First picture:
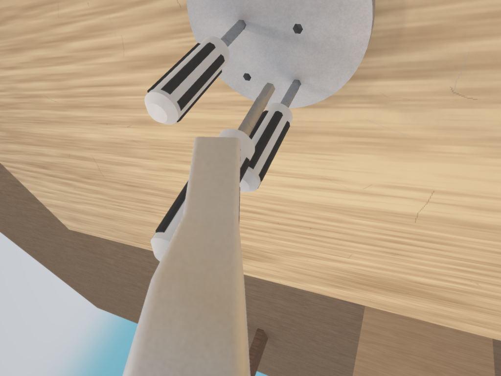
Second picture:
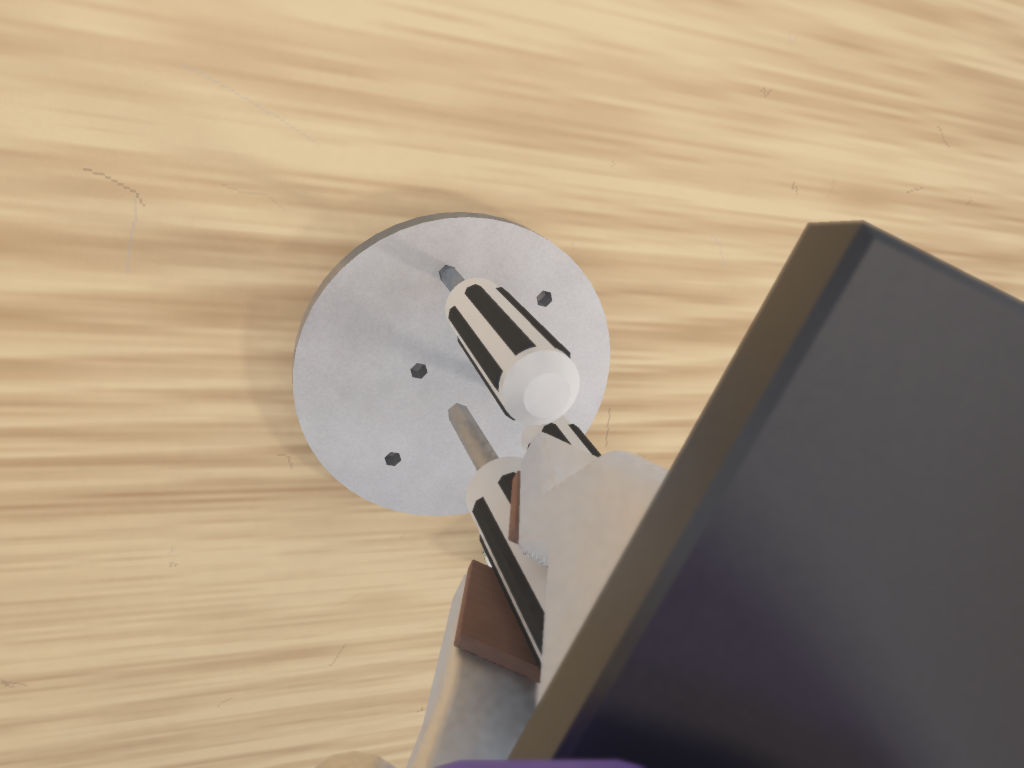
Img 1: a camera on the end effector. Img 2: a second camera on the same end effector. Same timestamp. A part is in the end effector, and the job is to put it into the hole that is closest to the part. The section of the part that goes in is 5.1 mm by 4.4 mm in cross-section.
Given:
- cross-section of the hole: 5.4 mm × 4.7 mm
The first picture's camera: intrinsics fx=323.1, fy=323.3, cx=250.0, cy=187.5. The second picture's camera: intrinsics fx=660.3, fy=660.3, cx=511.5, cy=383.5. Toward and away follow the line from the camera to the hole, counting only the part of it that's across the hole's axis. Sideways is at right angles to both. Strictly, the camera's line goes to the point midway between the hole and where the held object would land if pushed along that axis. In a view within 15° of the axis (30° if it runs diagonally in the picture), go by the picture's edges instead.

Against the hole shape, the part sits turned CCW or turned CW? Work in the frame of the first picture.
CW

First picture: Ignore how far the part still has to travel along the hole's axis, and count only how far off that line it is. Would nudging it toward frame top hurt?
No

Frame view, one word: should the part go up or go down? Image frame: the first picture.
up

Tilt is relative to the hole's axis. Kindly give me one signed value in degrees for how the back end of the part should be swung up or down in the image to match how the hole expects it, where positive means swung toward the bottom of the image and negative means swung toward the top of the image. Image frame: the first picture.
-3°

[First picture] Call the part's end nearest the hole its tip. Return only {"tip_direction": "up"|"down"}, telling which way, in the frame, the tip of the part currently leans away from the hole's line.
{"tip_direction": "up"}

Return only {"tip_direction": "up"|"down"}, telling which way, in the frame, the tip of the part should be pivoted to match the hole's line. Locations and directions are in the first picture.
{"tip_direction": "down"}

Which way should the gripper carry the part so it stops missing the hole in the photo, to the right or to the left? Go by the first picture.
It should carry it to the left.

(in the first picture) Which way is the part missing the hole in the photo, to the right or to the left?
It's missing it to the right.
